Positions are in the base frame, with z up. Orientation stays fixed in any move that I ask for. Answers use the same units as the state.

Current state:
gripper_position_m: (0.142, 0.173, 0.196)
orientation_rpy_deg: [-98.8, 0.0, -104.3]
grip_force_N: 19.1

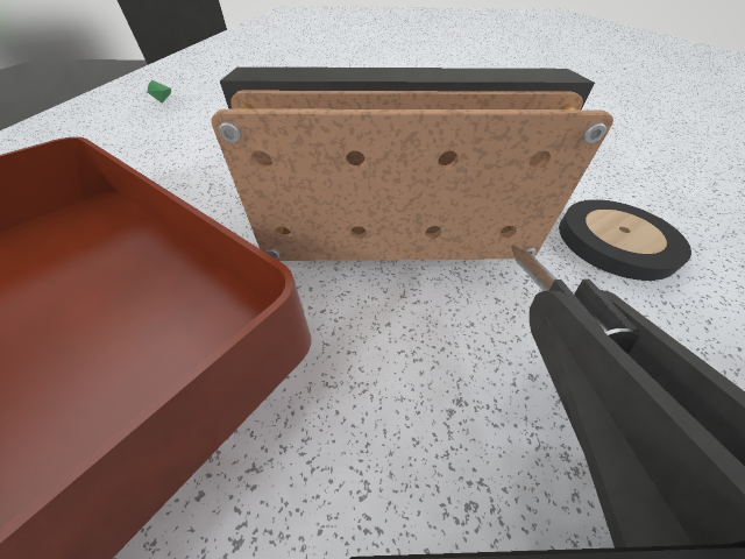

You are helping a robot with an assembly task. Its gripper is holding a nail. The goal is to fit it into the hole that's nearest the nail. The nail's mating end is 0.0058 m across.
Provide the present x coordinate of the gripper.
0.142
